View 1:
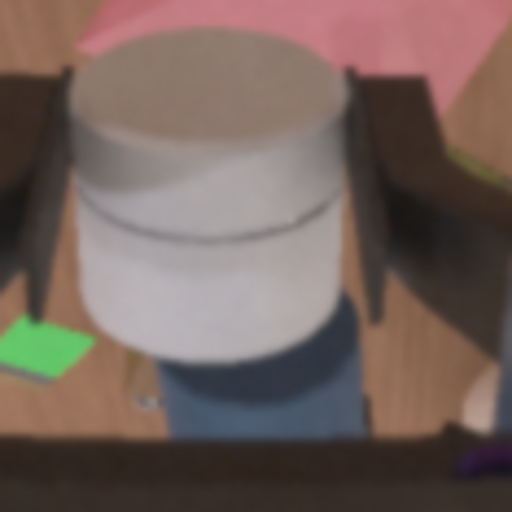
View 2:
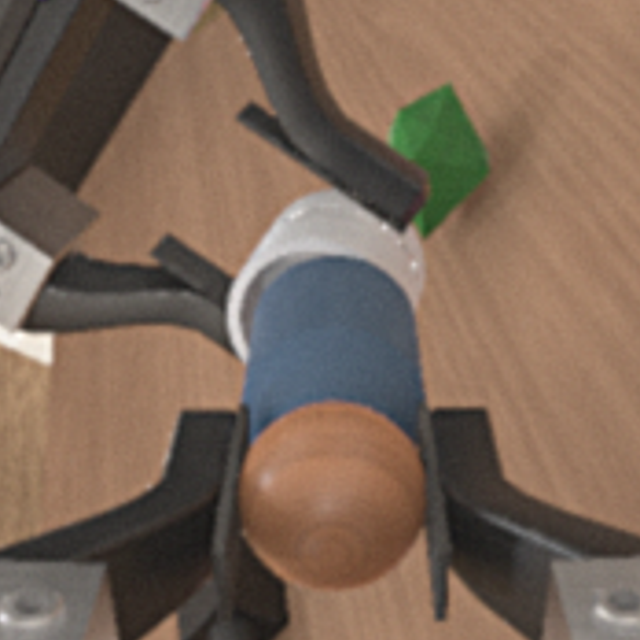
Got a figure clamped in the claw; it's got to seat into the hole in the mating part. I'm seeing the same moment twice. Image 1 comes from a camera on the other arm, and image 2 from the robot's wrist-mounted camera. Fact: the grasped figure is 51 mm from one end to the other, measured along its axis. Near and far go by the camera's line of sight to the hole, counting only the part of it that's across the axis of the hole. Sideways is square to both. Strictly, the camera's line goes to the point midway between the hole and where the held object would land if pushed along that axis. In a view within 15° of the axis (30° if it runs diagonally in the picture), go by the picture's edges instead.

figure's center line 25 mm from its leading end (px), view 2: [333, 422]

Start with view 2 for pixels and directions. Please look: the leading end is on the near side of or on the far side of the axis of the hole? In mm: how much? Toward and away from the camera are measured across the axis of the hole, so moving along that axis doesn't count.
4.5 mm to the near side
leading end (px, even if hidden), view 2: [334, 329]

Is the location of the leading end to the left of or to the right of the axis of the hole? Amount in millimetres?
2.8 mm right

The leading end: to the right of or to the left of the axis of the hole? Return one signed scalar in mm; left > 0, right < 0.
-2.8

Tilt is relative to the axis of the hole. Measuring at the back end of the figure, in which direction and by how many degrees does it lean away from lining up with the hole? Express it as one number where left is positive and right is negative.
-10°

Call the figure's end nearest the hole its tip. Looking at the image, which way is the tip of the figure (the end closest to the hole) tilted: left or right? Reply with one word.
left
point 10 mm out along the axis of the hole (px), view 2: [301, 354]
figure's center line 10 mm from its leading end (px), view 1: [262, 386]
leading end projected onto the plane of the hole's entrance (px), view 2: [344, 308]
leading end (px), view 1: [255, 327]
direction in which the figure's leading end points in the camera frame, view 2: [-0.01, -0.43, 0.90]
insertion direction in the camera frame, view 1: [0.00, -0.93, -0.38]
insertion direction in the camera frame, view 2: [0.18, -0.41, 0.90]
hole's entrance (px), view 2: [315, 324]
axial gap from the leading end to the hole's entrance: 7.4 mm
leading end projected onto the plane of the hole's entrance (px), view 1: [256, 272]
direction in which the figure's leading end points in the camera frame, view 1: [-0.08, -0.85, -0.53]
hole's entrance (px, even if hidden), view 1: [210, 282]

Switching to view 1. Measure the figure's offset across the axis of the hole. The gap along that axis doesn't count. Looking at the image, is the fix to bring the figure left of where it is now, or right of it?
The fix is to bring it left.

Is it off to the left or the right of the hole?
right

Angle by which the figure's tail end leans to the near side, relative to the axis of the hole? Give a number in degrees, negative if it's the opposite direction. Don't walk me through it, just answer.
-10

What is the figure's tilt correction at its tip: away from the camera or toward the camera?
The tip needs 10° away from the camera.
